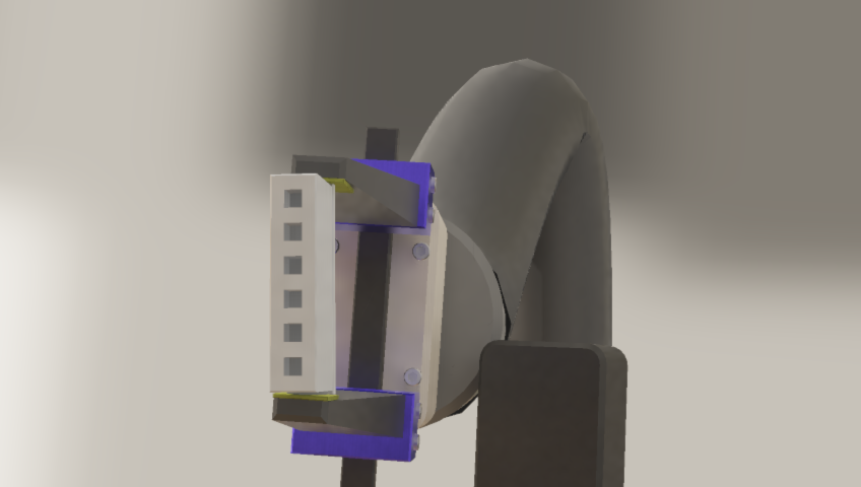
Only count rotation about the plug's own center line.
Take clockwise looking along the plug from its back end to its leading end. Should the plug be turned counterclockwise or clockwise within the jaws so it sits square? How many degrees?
4° counterclockwise
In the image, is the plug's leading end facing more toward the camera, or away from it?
toward
